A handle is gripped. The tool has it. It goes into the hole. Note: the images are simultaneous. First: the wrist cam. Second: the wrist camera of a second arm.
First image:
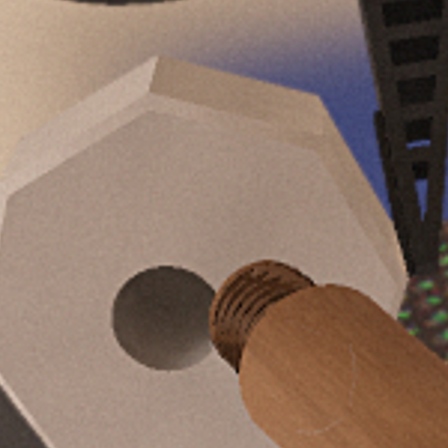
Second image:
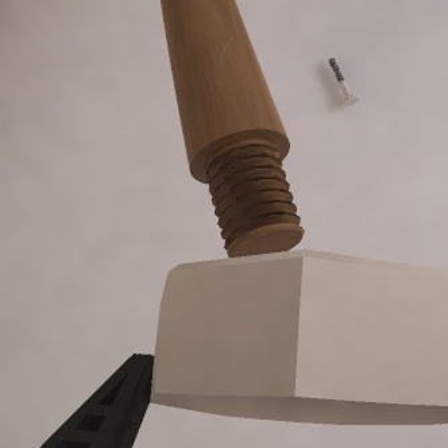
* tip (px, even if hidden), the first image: (260, 313)
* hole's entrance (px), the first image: (167, 319)
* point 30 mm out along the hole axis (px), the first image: (157, 424)
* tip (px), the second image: (266, 246)
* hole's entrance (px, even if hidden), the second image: (338, 302)
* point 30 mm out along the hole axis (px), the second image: (345, 160)
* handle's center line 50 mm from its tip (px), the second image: (209, 48)
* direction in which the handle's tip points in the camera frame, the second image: [0.33, 0.89, -0.33]
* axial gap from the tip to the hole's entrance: 9.8 mm
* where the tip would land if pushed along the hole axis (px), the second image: (262, 295)
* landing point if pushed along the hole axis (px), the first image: (260, 284)

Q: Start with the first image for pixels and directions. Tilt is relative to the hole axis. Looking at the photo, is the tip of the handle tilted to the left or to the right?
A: To the left.

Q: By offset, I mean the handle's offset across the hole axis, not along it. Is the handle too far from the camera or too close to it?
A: Too close to the camera, by 6.1 mm.

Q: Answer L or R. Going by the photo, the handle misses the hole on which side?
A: R

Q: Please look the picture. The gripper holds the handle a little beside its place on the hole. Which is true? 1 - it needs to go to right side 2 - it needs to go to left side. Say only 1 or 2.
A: 2

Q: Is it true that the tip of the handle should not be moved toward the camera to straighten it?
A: No

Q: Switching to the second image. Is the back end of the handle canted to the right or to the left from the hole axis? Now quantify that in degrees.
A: left, 20.9°

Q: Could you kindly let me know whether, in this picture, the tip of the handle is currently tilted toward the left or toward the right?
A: The tip is tilted toward the right.
